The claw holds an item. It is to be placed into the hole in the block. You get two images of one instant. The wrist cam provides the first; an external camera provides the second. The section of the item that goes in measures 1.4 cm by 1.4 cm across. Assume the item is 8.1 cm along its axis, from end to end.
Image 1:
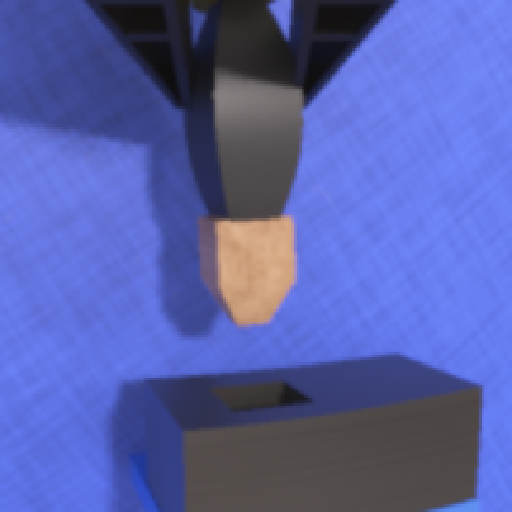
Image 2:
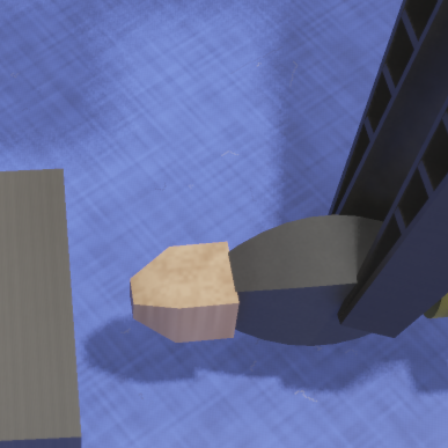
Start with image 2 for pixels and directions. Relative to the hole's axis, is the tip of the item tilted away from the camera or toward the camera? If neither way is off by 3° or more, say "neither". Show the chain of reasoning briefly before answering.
Tip at (131,298)
30 mm back along its center line: (280,285)
If it were straight, that would be at (281,291)
The difference has a component of 0.4 px away from the camera
At about 0.81 px/mm, that's 0.4 / 0.81 = 0.5 mm
Its back end leans asin(0.5 / 30) = 1° that way, so its tip points toward the camera
Final answer: neither

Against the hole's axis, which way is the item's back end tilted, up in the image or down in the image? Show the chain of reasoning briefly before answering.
Tip at (131,298)
30 mm back along its center line: (280,285)
If it were straight, that would be at (281,291)
The difference has a component of 6.1 px up in the image
At about 5.05 px/mm, that's 6.1 / 5.05 = 1.2 mm
Its back end leans asin(1.2 / 30) = 2° that way, so its tip points down in the image
Final answer: Up

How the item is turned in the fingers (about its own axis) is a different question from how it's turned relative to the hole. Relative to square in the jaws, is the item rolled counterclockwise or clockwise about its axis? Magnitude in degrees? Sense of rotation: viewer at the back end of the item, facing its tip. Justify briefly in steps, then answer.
Across its tip, its midline runs from (129,286) to (133,311)
Square in the fingers, that would run from (129,288) to (133,308)
So it's rolled about 17° counterclockwise
Final answer: Counterclockwise, 17°

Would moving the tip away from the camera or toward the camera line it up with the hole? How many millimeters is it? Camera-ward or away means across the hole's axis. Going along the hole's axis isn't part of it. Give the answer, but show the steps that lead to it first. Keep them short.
Image 2: tip at (131,298), hole at (68,284)
Image 1: tip at (248,321), hole at (260,395)
Let g be the gap along the axis, d the offset away from image 2's camera, and s the offset downward in image 2
s ≈ 3.3 mm
In image 2 it looks 12.4 mm out along the axis: 1.0 g - 0.03 d = 12.4
In image 1 it looks -2.1 mm across the axis (right is positive): -0.74 d + 0.67 s = -2.1
Solving: g = 12.6 mm, d = 5.8 mm
Final answer: Toward, 5.8 mm
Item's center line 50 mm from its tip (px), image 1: (236,54)
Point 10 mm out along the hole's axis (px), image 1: (260,342)
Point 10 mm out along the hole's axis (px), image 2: (119,282)
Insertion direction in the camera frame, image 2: [-1.00, 0.05, -0.01]
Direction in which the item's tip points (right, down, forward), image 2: [-1.00, 0.09, -0.03]
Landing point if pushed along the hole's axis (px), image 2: (68,301)
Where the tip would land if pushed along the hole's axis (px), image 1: (248,385)
